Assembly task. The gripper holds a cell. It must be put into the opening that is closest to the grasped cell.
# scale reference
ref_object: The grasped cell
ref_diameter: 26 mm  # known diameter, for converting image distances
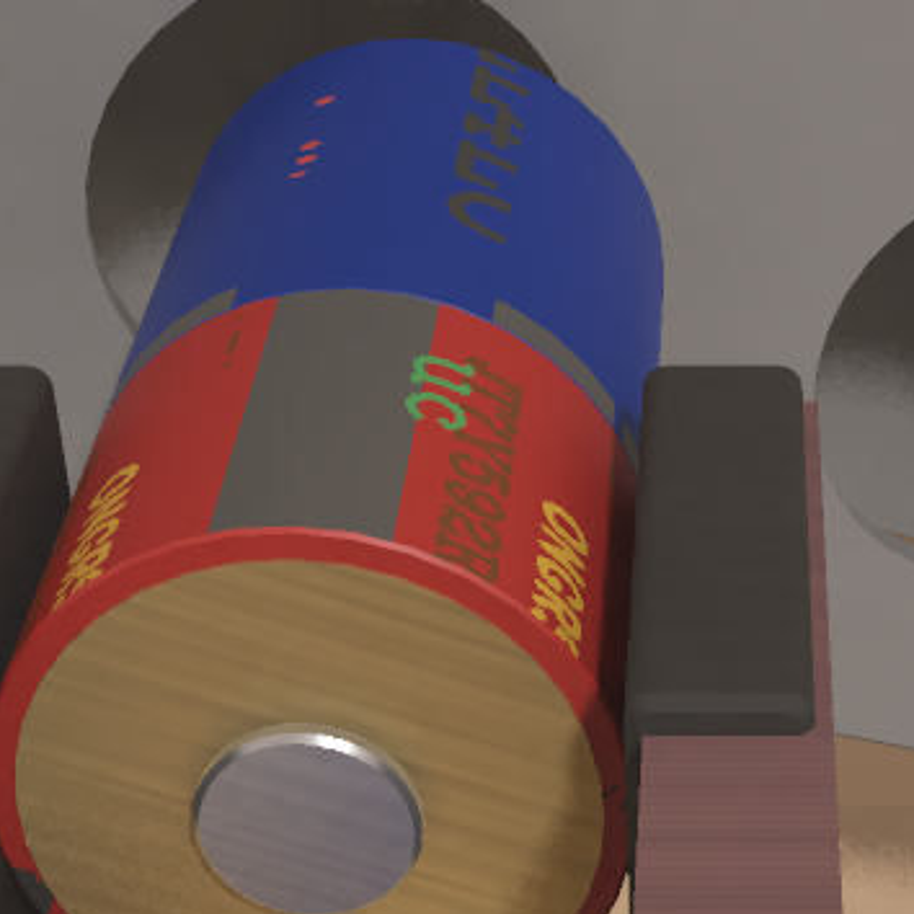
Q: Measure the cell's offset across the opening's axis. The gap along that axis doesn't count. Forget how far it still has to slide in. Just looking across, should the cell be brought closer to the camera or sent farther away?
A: closer

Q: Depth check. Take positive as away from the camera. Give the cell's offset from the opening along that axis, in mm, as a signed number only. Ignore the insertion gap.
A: +3

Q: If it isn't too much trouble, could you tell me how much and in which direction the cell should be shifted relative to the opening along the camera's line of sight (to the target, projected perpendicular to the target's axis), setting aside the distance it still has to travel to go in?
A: 3 mm toward the camera

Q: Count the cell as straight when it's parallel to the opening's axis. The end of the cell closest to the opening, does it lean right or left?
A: It leans right.

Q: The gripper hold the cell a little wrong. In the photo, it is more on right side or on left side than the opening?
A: Right side

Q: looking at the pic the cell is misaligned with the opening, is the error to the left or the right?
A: to the right
